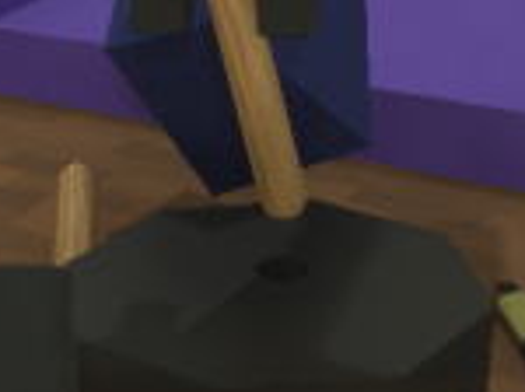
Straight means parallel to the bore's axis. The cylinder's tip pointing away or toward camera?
away
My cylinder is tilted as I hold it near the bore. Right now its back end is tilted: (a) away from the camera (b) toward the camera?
b
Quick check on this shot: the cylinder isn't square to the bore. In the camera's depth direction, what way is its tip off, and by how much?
Away from the camera, 4°
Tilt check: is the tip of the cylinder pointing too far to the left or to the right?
right
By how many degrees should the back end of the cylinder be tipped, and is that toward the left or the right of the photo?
14°, toward the right.
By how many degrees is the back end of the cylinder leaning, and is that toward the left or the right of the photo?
14°, toward the left.
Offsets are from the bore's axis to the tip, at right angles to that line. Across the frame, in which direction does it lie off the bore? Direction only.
right
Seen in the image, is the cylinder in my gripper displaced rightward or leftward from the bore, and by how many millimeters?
Rightward, 1.0 mm
